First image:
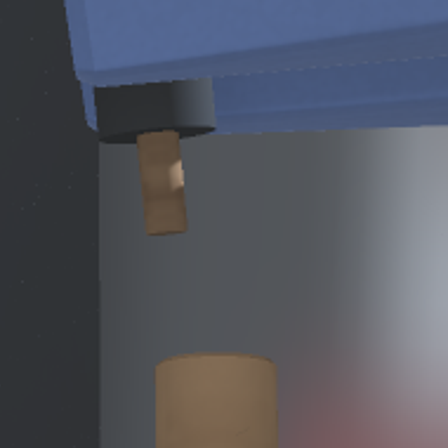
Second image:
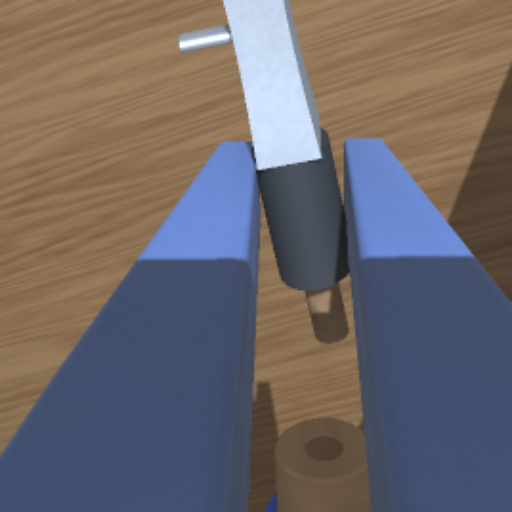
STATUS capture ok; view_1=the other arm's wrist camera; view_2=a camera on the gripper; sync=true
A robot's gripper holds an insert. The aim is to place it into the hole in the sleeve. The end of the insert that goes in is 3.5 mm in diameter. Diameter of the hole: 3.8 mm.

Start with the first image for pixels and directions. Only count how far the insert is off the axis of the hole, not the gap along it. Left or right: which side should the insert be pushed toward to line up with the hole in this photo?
right
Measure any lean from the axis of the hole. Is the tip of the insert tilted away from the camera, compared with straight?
Yes
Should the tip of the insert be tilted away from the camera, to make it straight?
No
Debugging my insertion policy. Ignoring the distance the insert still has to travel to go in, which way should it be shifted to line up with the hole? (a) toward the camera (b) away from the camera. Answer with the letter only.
a
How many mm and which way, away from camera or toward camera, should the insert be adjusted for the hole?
1 mm toward the camera.
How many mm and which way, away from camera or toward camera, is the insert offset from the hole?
1 mm away from the camera.
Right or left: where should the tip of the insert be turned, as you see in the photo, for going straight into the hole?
left
